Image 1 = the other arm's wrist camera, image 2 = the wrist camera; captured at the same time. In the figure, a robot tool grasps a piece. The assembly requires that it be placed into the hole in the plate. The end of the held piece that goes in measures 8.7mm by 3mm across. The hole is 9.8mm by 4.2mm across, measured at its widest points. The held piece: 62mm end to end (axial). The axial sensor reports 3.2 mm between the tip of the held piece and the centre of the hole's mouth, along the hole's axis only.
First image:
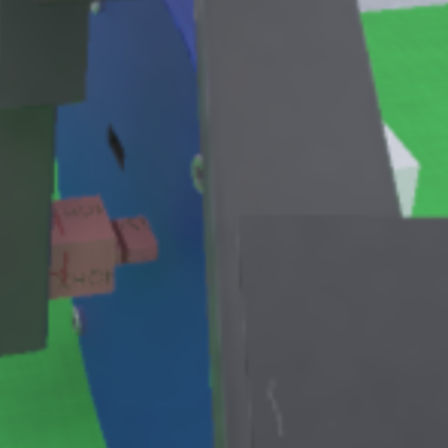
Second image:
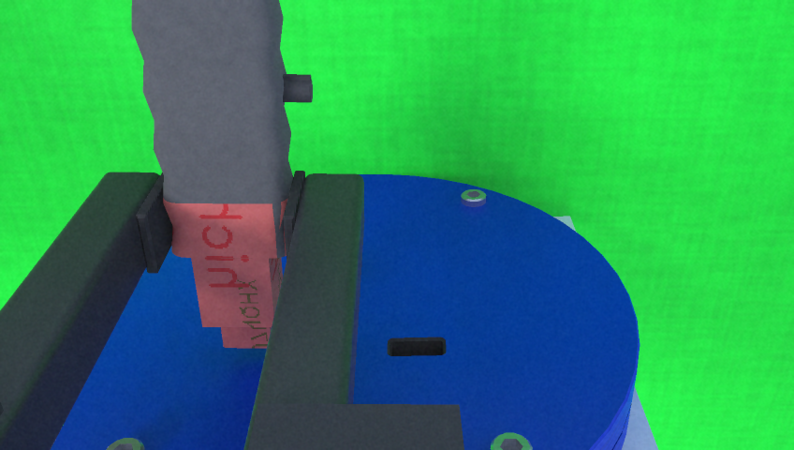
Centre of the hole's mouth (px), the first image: (116, 146)
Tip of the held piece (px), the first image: (150, 237)
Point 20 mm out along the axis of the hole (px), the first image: (16, 160)
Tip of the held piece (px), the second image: (249, 342)
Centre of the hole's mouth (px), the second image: (416, 346)
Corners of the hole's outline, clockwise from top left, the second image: (390, 339), (442, 338), (443, 353), (389, 354)
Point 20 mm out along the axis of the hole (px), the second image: (412, 255)
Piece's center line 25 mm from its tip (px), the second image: (234, 224)
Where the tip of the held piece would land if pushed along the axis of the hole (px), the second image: (251, 356)
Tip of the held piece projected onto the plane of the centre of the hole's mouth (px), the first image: (167, 235)

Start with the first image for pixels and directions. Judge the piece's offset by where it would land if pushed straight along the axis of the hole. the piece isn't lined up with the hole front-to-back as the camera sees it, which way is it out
forward, toward the camera

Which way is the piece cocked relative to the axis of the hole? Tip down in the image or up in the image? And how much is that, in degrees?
2° down

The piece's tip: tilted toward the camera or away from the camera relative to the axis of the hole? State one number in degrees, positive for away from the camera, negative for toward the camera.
-3
